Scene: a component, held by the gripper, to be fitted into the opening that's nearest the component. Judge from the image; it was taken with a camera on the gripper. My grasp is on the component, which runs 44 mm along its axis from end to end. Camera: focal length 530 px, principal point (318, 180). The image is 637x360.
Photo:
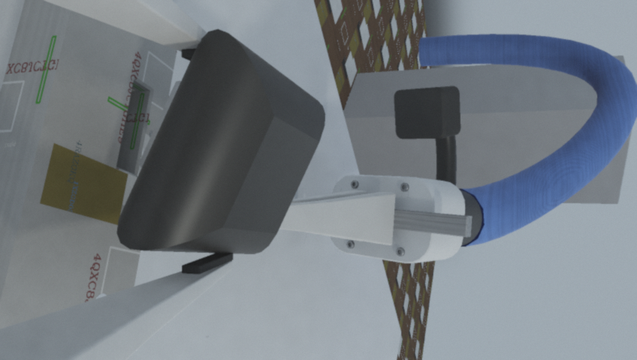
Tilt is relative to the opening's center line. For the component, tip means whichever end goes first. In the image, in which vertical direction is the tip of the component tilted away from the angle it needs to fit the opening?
Up

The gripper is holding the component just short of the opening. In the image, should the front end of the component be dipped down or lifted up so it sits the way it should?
down

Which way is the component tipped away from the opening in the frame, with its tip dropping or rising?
rising

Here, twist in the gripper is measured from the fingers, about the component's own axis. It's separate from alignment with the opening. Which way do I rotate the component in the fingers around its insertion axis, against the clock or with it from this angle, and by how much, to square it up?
Against the clock, 10°

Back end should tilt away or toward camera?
away

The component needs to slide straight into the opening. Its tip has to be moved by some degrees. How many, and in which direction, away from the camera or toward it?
8 degrees, toward the camera.

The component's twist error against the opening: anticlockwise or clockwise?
The twist error is anticlockwise.
